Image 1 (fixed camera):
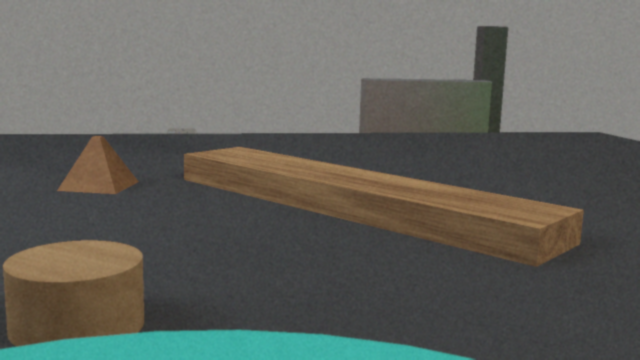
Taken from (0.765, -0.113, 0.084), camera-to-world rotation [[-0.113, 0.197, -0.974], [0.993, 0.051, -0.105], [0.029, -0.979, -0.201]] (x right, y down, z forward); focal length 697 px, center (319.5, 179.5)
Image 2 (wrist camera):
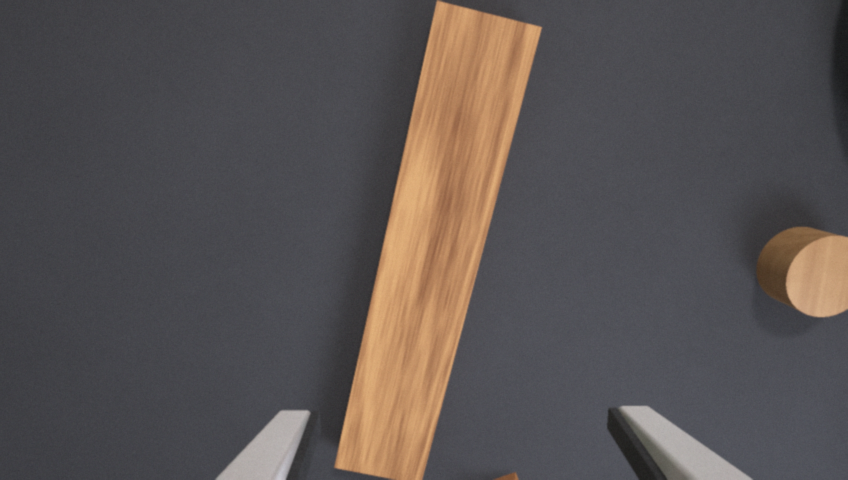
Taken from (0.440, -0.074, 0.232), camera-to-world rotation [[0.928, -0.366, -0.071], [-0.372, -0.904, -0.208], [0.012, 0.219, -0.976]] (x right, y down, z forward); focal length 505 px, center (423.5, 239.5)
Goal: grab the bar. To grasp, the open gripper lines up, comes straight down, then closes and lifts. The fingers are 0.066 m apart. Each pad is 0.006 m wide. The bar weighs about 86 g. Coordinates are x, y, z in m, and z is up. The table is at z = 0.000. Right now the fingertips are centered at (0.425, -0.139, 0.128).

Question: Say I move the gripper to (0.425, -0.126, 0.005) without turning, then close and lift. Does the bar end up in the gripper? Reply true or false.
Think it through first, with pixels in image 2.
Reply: Open fingertips: (358, 247) and (501, 245)
Their height above the table: 0.005 m
Way in: clear.
The fingers overlap it by 0.010 m from their tips.
Width at the pads: 0.045 m
Once gripped, the pads press on it about 15° from head-on.
Weight: about 86 g
Center of mass: (427, 264), 0.008 m horizontally from the middle of where it's gripped
The pads can hold that.
Answer: true
